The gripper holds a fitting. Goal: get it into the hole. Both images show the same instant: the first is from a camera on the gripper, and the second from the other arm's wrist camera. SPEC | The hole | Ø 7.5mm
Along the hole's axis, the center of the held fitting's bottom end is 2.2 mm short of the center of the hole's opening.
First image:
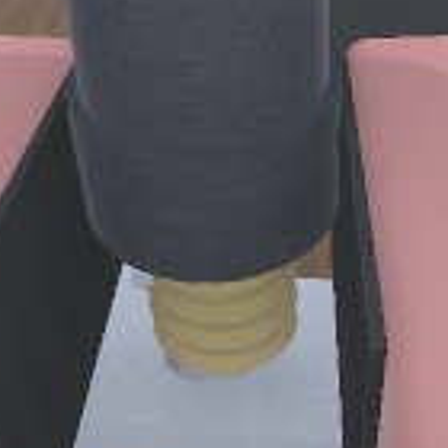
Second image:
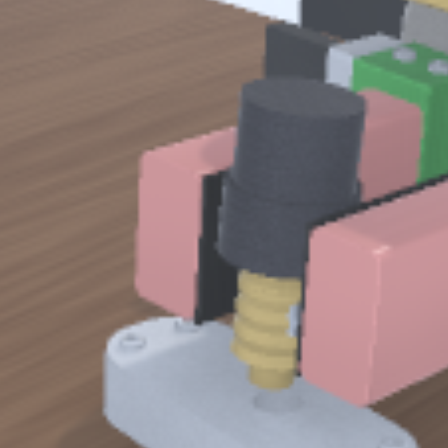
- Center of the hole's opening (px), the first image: [202, 354]
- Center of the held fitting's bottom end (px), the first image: [228, 349]
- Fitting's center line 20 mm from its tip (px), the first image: [213, 199]
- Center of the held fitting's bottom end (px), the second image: [270, 379]
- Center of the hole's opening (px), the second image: [277, 401]
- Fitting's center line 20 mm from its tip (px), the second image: [285, 257]
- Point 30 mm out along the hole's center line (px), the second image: [291, 217]
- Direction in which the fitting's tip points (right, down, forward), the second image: [-0.15, 0.93, 0.34]
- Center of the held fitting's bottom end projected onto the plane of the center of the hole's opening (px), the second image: [269, 392]
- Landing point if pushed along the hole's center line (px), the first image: [229, 363]
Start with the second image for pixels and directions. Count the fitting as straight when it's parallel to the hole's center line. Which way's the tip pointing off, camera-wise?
Toward the camera.
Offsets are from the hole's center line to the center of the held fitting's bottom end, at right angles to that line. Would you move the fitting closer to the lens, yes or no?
Yes
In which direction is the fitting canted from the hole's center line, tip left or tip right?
Left
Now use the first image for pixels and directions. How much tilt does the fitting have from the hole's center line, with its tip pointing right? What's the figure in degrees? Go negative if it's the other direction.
1
